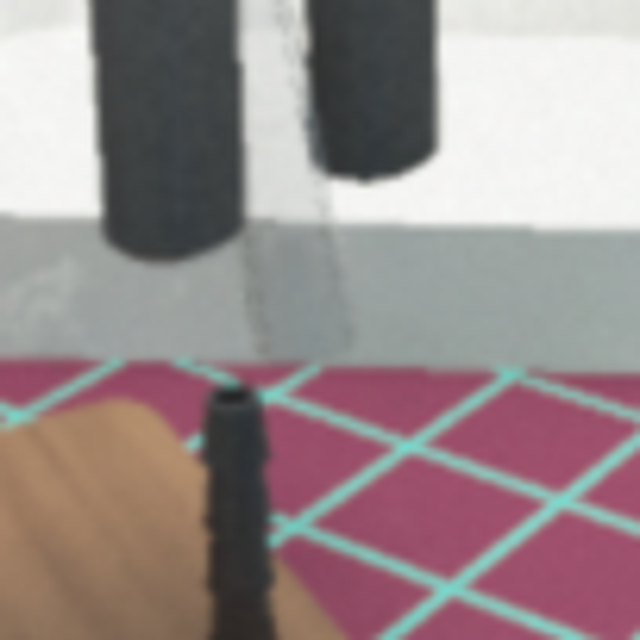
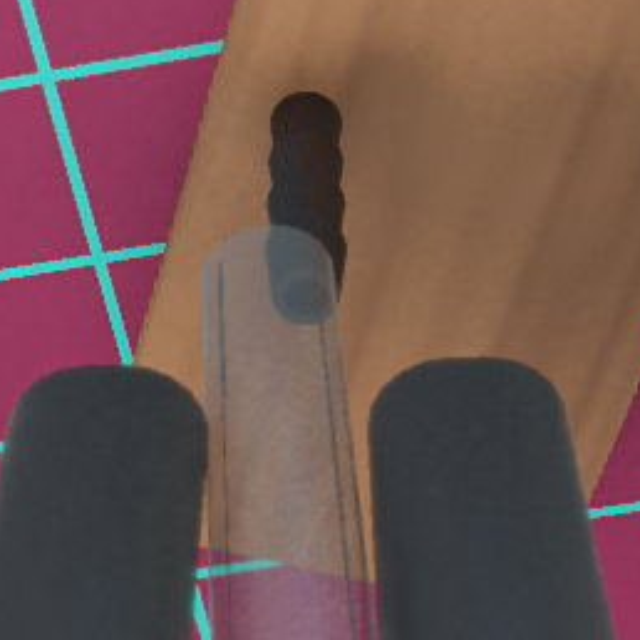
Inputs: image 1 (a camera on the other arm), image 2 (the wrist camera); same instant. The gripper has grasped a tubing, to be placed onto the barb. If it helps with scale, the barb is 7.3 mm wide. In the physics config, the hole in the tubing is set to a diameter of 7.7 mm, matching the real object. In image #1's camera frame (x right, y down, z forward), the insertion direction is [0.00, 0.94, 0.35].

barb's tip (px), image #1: (232, 396)
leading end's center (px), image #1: (307, 342)
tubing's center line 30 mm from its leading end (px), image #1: (246, 50)
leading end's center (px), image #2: (267, 271)
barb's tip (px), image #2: (306, 297)
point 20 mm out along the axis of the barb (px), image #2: (306, 462)
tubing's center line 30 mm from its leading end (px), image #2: (291, 618)
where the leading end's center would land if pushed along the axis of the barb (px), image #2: (269, 213)
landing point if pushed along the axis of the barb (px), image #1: (309, 415)
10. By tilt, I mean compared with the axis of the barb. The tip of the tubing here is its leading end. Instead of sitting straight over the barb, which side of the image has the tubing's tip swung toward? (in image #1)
Right
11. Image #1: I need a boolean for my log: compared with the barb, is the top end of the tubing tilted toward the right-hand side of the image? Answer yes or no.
no
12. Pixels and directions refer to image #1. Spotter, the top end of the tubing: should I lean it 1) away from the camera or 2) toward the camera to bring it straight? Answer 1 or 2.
2
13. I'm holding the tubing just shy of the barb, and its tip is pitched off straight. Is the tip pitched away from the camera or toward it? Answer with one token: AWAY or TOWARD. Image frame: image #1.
TOWARD
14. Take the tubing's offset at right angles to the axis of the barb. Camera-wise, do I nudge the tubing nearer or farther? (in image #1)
farther
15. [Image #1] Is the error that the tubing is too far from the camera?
No
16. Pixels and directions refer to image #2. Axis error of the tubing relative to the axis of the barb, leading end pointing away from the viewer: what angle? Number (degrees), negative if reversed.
-9.8
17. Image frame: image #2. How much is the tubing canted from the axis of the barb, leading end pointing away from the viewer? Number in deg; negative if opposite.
-9.8
